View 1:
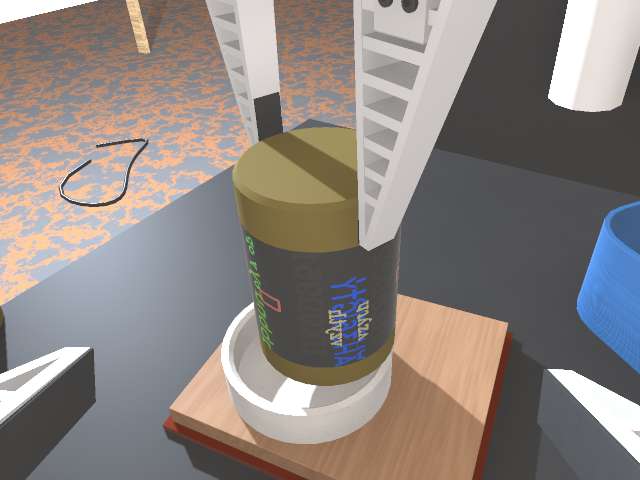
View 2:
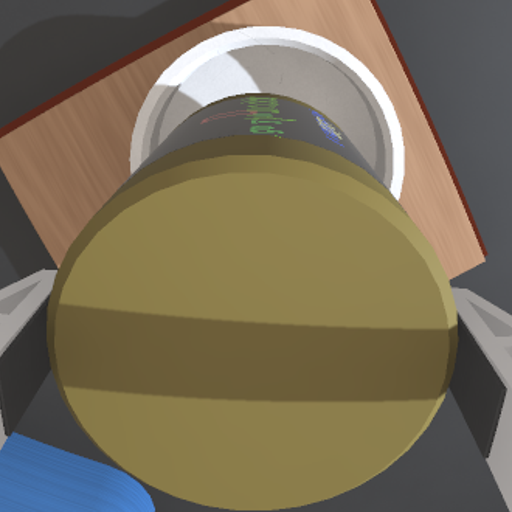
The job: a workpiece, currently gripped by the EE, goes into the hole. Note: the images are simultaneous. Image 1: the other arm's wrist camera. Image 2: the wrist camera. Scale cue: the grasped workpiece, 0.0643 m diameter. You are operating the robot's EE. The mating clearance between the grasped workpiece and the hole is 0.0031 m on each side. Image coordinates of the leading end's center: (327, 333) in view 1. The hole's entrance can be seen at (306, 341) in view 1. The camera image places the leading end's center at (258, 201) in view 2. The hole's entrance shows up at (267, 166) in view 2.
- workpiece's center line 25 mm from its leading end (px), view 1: (325, 295)
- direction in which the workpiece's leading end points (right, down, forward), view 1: [0.05, 0.81, 0.59]
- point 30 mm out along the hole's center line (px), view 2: (267, 193)
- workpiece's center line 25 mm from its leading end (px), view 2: (256, 228)
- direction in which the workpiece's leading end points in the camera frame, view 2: [0.01, -0.18, 0.98]
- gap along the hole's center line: 0 mm
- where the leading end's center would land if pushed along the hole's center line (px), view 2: (258, 201)
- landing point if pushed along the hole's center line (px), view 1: (327, 334)

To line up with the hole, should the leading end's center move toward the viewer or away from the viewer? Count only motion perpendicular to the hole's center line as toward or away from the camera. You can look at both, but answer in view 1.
toward

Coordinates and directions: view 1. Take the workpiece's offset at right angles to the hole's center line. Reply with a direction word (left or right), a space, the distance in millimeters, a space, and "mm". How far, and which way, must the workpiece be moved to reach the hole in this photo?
left 10 mm
